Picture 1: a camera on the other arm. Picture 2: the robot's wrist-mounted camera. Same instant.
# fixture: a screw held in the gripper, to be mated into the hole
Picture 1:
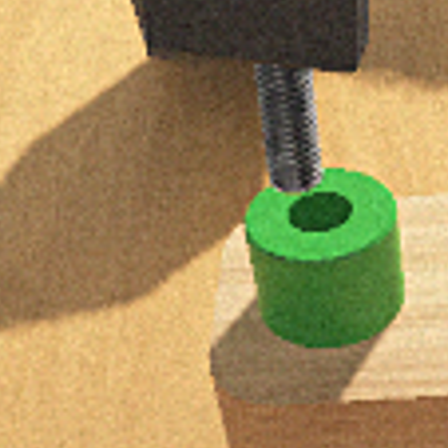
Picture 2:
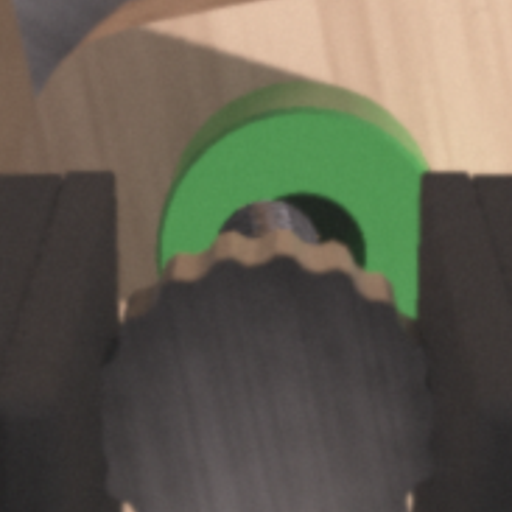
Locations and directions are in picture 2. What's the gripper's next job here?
Move the screw 2.1 mm right and 1.5 mm down in the image. Then push it straight in.
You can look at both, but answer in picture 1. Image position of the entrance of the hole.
(319, 211)
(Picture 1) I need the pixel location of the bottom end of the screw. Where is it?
(296, 179)
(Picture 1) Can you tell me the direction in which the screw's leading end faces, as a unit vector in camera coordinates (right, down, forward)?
[0.09, 0.79, 0.61]
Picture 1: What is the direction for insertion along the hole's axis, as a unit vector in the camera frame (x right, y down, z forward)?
[0.12, 0.78, 0.61]
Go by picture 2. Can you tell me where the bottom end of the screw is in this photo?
(266, 249)
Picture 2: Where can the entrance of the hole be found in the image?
(303, 255)
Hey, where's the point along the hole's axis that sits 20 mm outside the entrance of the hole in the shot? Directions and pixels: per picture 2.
(304, 332)
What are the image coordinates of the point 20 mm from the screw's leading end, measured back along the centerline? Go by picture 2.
(266, 341)
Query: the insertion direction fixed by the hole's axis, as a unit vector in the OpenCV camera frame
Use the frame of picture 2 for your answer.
[0.01, -0.25, 0.97]
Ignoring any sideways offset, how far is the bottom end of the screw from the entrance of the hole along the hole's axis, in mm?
5.9 mm
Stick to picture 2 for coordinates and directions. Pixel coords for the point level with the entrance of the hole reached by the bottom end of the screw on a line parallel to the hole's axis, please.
(267, 230)
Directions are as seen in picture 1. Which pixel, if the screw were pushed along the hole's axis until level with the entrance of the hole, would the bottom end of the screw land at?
(302, 222)
